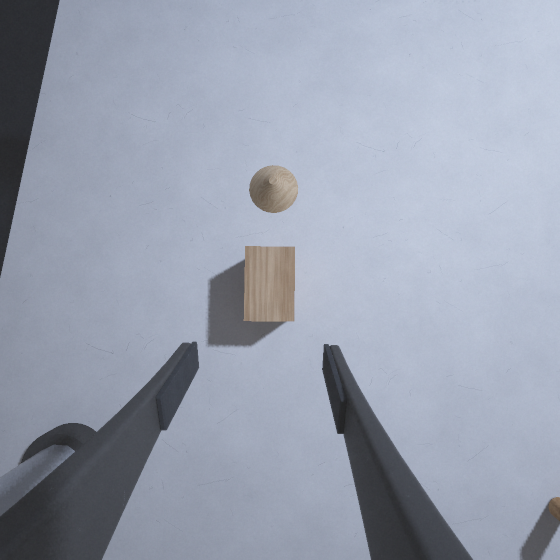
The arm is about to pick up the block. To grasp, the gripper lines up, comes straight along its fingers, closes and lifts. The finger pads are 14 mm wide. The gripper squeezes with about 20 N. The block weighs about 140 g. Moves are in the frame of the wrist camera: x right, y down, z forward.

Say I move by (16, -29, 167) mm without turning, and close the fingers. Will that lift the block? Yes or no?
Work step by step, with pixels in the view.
Open fingertips: (259, 286) and (312, 287)
Their height above the table: 31 mm
Way in: a finger hits the block at (255, 301).
Answer: No

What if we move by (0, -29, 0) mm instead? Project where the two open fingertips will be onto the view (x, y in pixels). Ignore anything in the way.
(198, 294) and (322, 296)

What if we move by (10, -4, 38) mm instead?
(233, 330) and (329, 332)

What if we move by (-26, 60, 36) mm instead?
(174, 434) and (270, 436)

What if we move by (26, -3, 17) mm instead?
(256, 341) and (366, 342)

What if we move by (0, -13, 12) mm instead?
(205, 323) and (319, 325)

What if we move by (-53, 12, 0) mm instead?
(89, 378) and (213, 380)

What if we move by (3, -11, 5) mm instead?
(207, 329) and (327, 331)

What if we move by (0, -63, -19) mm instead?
(183, 213) and (330, 214)
